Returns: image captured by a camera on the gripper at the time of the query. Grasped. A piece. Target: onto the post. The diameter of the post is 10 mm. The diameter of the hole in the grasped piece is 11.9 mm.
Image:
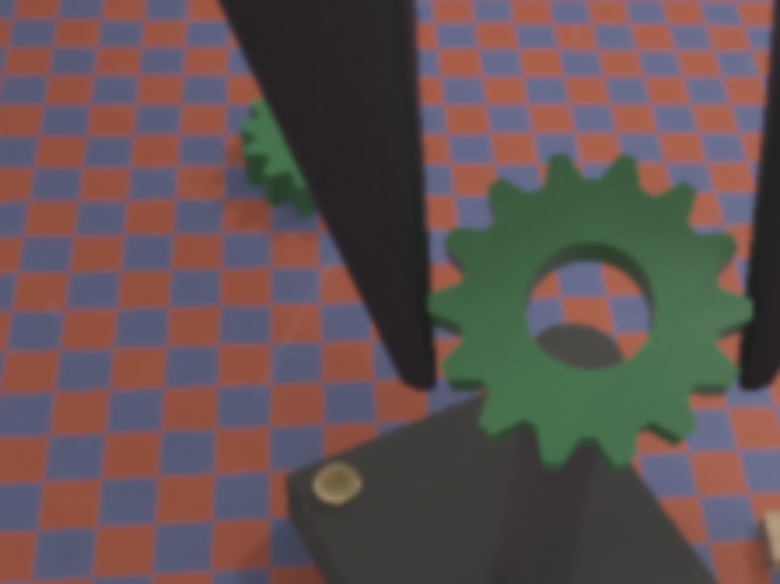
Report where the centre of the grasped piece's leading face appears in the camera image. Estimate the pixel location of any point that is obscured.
[587, 321]
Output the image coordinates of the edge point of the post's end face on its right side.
[624, 371]
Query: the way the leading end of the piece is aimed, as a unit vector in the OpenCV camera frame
[0.00, 0.17, 0.99]
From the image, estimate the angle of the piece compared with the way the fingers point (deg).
43.5
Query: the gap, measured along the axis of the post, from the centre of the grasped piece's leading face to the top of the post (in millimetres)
7.2
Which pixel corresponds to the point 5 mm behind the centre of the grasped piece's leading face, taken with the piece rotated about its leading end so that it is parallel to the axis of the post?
[594, 288]
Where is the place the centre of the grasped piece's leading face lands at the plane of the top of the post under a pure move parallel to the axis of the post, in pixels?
[577, 366]
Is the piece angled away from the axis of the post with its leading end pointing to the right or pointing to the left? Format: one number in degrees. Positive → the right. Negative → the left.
0.6
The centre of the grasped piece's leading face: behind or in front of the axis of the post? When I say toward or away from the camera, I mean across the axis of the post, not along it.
in front
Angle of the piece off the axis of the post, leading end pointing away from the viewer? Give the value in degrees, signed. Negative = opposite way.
28.8
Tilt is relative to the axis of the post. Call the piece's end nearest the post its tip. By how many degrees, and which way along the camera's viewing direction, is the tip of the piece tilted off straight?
28.8° away from the camera
